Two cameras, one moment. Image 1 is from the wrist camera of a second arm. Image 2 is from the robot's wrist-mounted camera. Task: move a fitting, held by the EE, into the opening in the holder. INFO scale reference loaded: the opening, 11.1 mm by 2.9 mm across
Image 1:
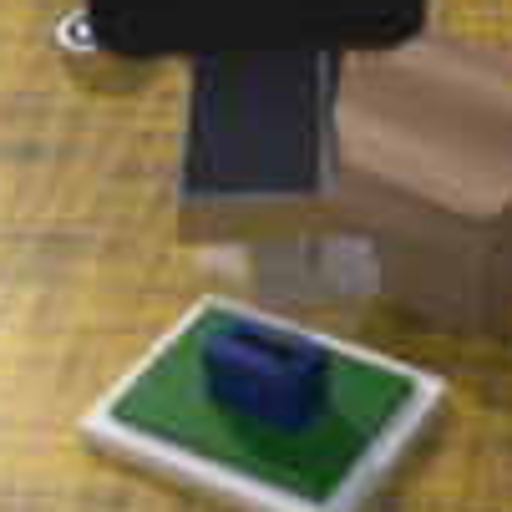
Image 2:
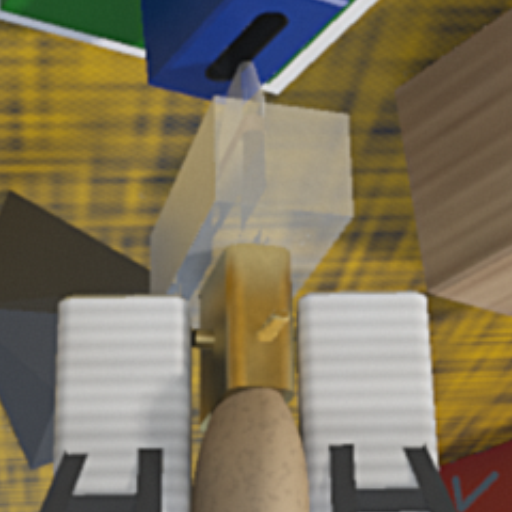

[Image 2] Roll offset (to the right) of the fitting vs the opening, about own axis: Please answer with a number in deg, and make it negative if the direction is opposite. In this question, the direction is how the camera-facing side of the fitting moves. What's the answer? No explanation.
-17
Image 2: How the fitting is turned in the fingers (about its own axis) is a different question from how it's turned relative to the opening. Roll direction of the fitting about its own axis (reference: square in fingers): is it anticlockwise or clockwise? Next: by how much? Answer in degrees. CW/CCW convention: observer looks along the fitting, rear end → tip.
15° clockwise
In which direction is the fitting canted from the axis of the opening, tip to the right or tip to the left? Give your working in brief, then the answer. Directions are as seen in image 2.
Tip at [239, 79]
30 mm back along its center line: [245, 386]
If it were straight, that would be at [274, 383]
The difference has a component of 29.4 px to the left
At about 11.98 px/mm, that's 29.4 / 11.98 = 2.5 mm
Its rear end leans asin(2.5 / 30) = 5° that way, so its tip points to the right
Answer: Right
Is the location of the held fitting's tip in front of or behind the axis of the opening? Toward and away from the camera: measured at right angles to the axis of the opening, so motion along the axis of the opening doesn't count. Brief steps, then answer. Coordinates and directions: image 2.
Image 2: tip at [239, 79], opening at [245, 48]
Image 1: tip at [285, 342], opening at [263, 344]
Let g be the gap along the axis, d the offset away from image 2's camera, and s the offset to the right in image 2
s ≈ -0.8 mm
In image 2 it looks 2.7 mm out along the axis: 0.82 g + 0.57 d = 2.7
In image 1 it looks 3.6 mm across the axis (right is positive): 1.0 d + 0.02 s = 3.6
Solving: g = 0.8 mm, d = 3.6 mm
Answer: Behind
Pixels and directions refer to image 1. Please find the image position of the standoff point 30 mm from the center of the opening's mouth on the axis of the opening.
[252, 195]
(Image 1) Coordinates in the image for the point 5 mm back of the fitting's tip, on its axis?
[284, 320]
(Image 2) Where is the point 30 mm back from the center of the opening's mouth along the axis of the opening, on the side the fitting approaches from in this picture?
[281, 357]
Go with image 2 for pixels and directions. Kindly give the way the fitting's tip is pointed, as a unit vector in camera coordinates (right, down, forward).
[-0.03, -0.93, 0.36]
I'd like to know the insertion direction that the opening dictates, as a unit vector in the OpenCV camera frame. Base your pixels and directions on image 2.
[-0.11, -0.92, 0.37]
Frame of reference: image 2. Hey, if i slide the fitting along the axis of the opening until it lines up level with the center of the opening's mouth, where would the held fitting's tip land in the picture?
[239, 71]
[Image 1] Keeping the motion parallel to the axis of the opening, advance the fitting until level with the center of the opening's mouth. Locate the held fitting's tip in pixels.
[286, 346]
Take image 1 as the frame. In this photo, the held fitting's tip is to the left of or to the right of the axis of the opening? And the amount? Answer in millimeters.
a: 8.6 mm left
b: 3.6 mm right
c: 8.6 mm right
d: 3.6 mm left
b
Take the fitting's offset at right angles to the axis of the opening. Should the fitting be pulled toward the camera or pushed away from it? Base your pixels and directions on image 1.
pushed
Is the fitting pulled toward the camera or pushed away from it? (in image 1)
pulled
